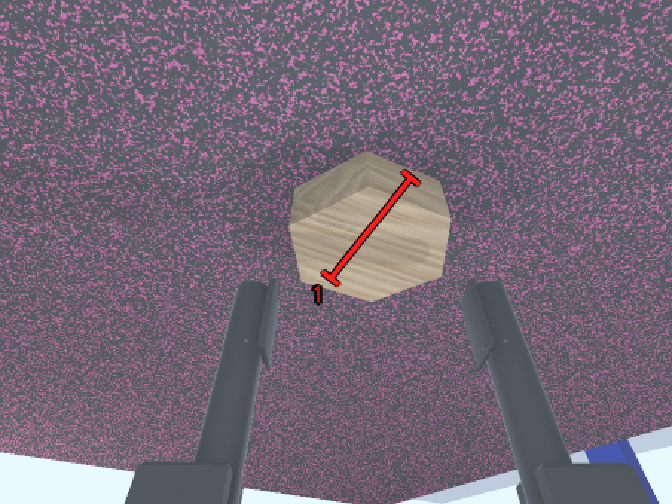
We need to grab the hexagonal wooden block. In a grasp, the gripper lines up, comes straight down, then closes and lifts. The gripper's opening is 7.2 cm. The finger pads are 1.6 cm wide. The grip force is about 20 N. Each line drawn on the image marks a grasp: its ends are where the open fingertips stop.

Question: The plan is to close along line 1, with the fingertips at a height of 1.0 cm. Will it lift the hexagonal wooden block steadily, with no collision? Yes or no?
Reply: Yes
